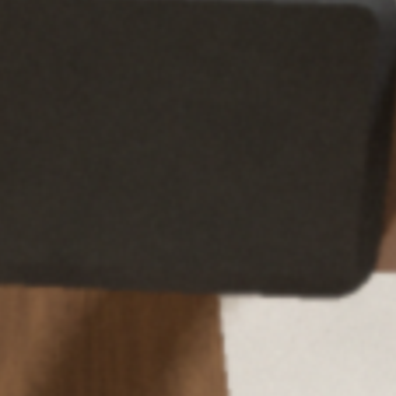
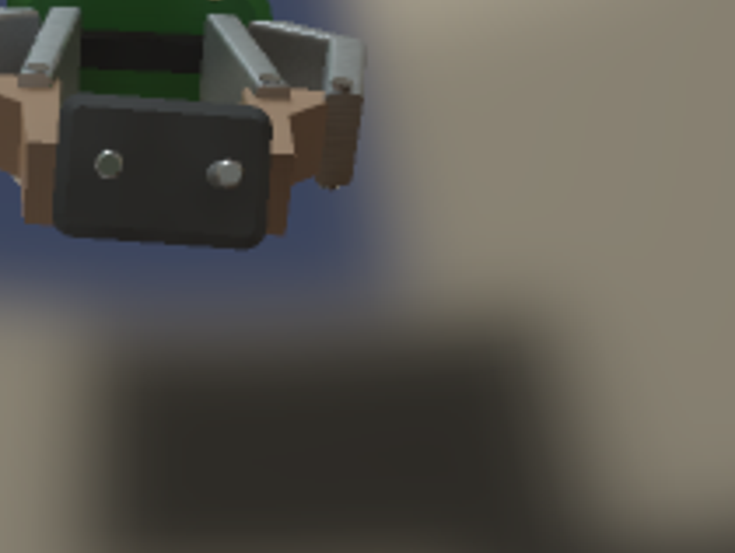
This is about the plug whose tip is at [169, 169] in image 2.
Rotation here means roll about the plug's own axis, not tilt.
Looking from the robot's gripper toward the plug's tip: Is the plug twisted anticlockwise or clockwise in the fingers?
Anticlockwise
